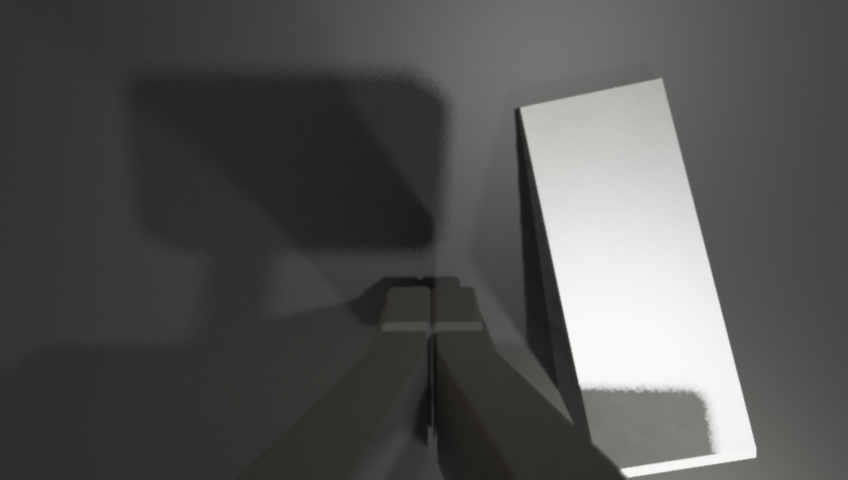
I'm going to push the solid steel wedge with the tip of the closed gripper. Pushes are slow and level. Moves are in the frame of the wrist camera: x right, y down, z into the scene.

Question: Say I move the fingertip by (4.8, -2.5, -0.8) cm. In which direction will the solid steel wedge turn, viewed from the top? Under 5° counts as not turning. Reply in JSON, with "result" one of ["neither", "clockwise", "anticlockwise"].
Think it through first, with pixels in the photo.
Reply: The push goes from (431, 340) to (659, 227).
In the photo, it goes mostly right.
The center of mass is at (624, 305).
The push's line passes above the center of mass.
Pushing right, above the center of mass, turns it clockwise.
Answer: {"result": "clockwise"}

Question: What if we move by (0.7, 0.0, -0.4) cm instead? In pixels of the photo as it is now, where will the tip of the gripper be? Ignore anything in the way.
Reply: (464, 344)

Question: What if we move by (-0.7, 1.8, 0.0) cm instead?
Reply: (402, 419)
